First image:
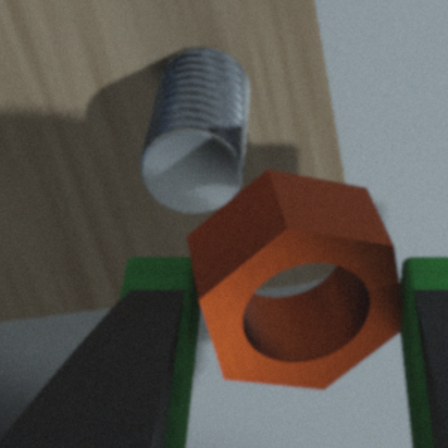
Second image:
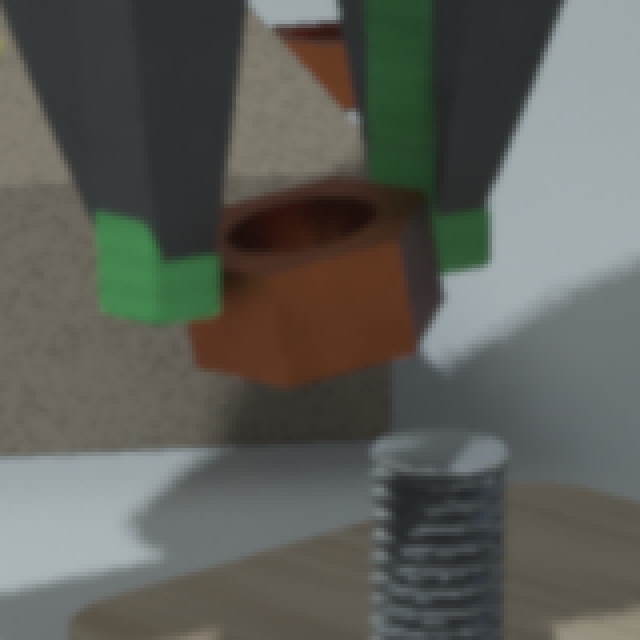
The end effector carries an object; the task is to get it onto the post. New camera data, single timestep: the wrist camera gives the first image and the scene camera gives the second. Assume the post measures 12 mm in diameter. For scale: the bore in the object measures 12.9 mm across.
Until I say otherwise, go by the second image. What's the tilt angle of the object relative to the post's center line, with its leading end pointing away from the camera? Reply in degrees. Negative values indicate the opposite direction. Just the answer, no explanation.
7

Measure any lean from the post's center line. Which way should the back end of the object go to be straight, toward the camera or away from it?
Away from the camera, by 7°.

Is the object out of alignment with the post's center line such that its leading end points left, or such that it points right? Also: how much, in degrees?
Right, 10°

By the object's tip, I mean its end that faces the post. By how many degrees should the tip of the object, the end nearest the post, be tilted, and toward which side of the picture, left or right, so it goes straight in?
10° to the left

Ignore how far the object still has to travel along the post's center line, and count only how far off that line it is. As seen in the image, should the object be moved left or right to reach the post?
Right

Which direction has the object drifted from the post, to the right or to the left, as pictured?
It has drifted to the left.

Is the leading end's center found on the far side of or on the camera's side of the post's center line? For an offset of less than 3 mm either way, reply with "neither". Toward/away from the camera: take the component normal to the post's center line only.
Camera's side

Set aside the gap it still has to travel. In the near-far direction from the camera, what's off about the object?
It's too near the camera.
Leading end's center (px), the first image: [286, 250]
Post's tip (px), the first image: [191, 174]
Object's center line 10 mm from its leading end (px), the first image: [306, 313]
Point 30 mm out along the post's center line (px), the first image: [160, 364]
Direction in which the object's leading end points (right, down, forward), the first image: [-0.22, -0.54, 0.81]
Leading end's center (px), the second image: [321, 336]
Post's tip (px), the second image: [439, 446]
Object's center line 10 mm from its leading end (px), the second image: [301, 226]
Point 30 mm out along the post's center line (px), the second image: [445, 102]
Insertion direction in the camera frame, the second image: [0.03, 0.95, 0.32]
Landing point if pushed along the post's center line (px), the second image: [320, 461]
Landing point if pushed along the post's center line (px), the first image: [287, 190]
